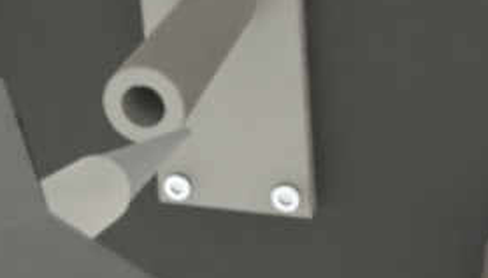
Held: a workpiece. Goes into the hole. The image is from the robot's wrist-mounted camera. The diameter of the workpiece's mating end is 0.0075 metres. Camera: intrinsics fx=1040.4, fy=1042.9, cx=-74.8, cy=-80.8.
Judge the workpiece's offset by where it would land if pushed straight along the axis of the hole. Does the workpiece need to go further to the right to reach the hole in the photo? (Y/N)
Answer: N
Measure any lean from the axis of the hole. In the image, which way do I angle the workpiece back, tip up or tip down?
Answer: Tip up
